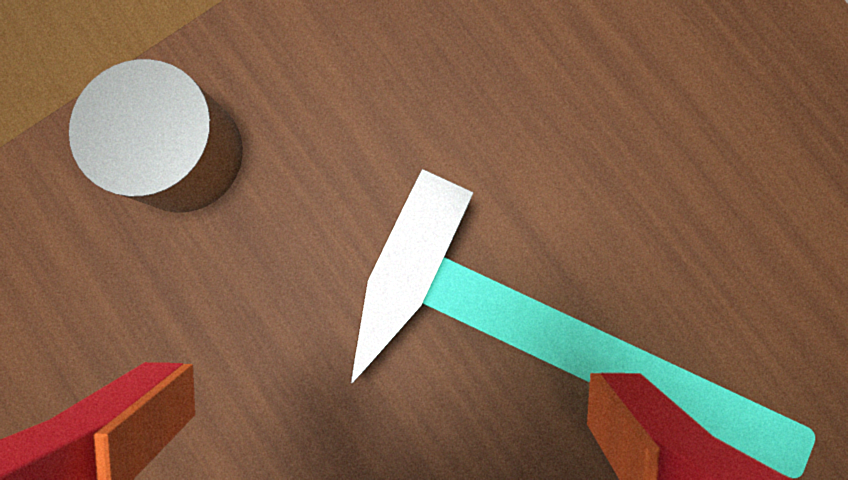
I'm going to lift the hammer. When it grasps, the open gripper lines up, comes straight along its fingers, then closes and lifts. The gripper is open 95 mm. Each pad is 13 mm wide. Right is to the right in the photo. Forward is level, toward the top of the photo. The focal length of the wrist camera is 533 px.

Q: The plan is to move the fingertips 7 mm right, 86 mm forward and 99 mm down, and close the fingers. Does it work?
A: No

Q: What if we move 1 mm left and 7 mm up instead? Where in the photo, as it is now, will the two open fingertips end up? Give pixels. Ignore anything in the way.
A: (176, 393) and (590, 403)

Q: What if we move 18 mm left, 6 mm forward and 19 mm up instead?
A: (72, 371) and (528, 382)
